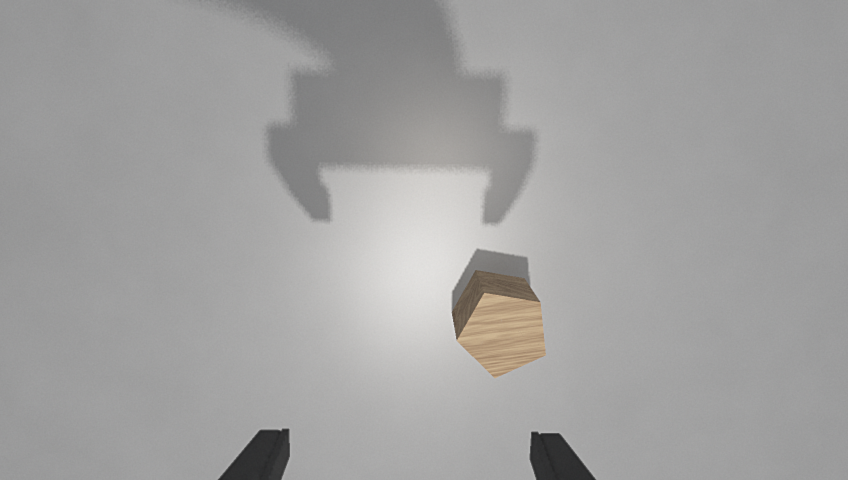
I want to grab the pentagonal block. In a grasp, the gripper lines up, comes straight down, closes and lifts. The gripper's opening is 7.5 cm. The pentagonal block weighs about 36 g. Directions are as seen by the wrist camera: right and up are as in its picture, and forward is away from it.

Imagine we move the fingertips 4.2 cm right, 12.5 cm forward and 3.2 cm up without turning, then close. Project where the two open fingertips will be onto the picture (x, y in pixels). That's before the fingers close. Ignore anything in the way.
(424, 297) and (566, 300)

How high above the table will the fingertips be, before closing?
2.5 cm

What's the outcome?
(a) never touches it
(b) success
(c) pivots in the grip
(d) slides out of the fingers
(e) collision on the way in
b

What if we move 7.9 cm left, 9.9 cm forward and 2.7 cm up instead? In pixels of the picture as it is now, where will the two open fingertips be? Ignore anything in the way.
(175, 313) and (330, 316)

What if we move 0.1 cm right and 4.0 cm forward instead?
(317, 404) and (513, 407)
